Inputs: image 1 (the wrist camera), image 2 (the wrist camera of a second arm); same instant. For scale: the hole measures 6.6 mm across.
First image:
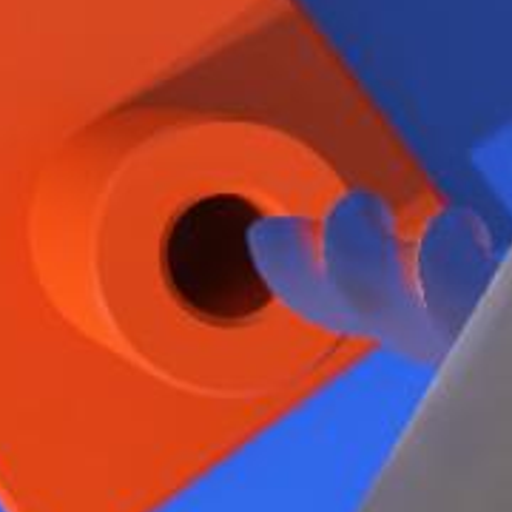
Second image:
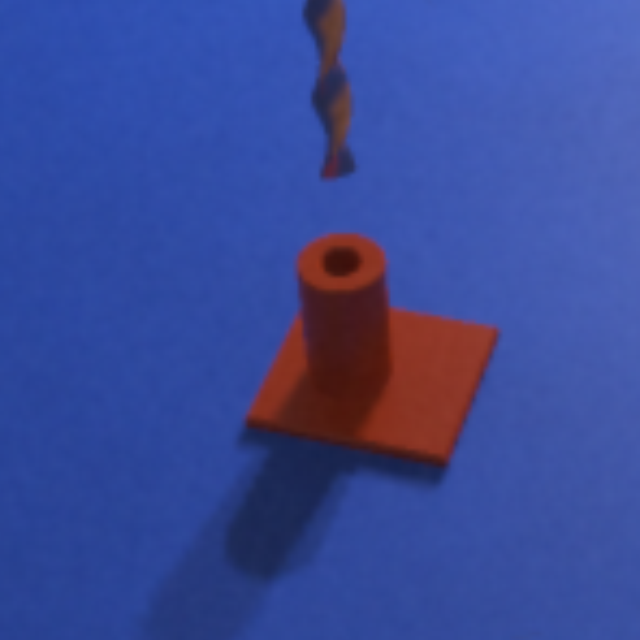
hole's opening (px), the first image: [230, 256]
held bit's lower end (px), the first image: [313, 250]
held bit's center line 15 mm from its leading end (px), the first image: [392, 272]
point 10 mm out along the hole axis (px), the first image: [269, 268]
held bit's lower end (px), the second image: [337, 172]
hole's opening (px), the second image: [340, 261]
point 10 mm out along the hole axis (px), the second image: [336, 215]
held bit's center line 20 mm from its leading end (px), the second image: [328, 69]
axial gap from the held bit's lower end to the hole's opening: 20.0 mm
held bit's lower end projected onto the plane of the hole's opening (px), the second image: [345, 266]
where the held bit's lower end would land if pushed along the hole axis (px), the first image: [230, 227]

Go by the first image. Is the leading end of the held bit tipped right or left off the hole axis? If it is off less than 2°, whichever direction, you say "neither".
neither

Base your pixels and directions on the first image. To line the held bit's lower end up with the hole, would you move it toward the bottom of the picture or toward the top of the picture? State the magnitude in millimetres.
1.5 mm down

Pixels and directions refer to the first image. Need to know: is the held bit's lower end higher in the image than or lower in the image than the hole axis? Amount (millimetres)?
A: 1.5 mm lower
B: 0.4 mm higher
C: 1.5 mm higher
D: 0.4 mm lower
C

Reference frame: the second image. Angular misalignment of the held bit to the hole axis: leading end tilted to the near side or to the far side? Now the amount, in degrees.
0°
